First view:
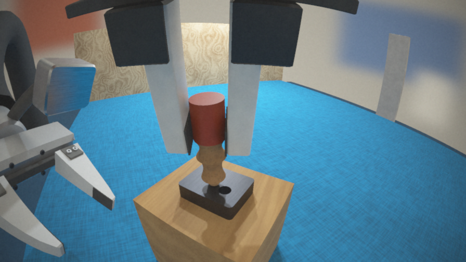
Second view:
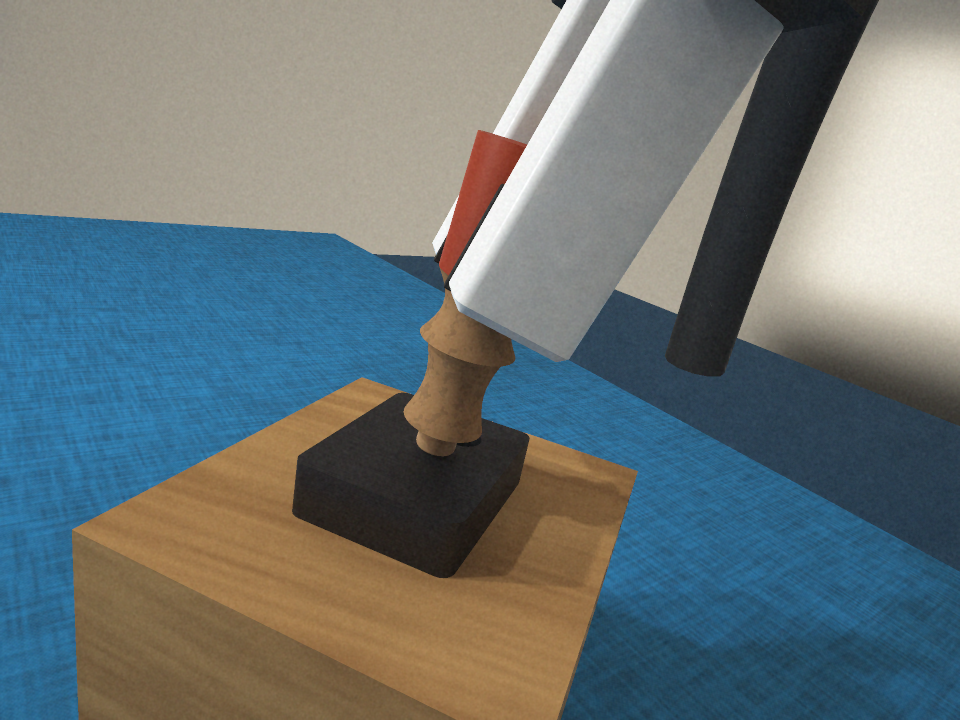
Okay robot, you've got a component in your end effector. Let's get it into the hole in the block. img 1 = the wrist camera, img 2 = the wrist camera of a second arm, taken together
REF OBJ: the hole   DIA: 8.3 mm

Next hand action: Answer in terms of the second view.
Tilt the component's rear end 7 deg to the left, pivoting on its tip. Shift the component 5 mm to the right and 8 mm away from the viewer. Then guide it straight in.
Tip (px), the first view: (214, 181)
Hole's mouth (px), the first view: (224, 190)
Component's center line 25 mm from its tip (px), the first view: (211, 151)
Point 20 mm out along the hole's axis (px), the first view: (225, 163)
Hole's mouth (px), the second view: (462, 436)
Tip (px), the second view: (435, 445)
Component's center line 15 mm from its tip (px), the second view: (457, 377)
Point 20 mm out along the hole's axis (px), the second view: (479, 347)
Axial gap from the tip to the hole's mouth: 1 mm
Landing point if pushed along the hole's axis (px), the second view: (434, 450)
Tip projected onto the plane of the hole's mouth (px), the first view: (214, 183)
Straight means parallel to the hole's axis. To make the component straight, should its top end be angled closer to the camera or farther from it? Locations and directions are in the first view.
It should be angled farther from the camera.
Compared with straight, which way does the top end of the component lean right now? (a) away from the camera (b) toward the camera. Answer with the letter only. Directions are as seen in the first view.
b
